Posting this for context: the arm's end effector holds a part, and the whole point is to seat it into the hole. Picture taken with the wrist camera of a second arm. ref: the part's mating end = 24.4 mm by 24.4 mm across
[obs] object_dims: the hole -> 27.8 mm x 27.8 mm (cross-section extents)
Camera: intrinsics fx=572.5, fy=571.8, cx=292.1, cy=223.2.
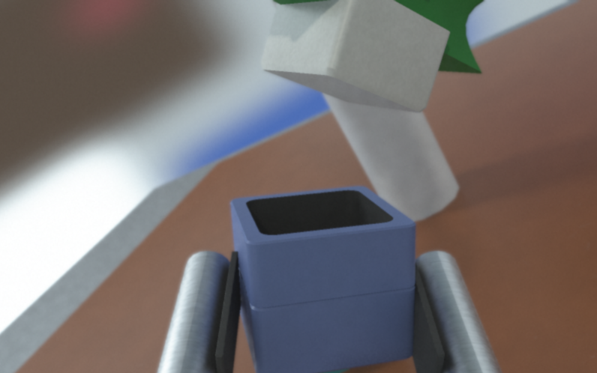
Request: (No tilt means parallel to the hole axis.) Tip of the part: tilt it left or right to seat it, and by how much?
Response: Right by 19°
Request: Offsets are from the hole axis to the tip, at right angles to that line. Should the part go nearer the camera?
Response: No
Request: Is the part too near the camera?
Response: Yes
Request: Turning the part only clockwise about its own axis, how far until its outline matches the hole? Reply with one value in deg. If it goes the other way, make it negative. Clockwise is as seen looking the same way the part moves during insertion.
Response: 21
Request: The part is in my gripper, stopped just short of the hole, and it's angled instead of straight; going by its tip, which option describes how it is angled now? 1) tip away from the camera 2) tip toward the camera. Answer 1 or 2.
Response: 2
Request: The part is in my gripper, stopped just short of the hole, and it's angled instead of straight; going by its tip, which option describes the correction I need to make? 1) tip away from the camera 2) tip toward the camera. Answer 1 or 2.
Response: 1
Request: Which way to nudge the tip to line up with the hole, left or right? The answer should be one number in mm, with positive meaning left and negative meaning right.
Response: 5.9
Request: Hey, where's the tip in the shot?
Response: (339, 90)
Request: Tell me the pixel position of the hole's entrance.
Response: (314, 209)
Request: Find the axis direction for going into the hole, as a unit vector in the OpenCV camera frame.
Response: [0.05, 0.95, 0.31]
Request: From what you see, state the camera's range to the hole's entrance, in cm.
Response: 12.6 cm
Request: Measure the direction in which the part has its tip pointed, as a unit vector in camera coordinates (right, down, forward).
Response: [-0.28, 0.95, 0.12]
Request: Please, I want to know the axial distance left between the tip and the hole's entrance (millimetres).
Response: 25.9 mm
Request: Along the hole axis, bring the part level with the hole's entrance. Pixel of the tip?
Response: (343, 219)
